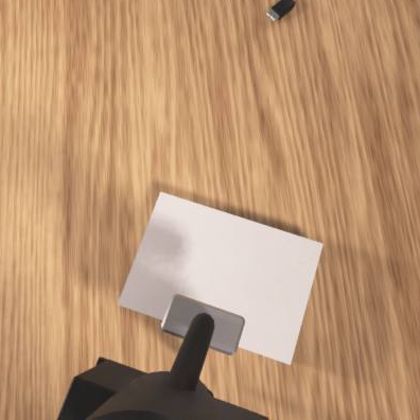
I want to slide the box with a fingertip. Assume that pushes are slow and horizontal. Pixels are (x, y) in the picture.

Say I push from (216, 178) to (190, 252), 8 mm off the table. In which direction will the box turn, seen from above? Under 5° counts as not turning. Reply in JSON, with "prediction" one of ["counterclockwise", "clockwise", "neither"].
{"prediction": "counterclockwise"}
